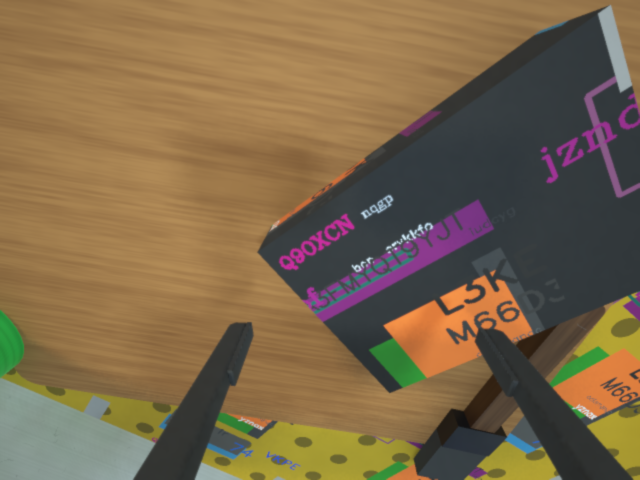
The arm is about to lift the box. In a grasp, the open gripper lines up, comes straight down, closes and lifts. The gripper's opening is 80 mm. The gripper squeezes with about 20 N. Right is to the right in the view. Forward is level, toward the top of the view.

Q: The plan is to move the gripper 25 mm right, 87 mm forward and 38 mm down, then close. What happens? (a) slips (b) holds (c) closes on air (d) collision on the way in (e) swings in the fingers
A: d
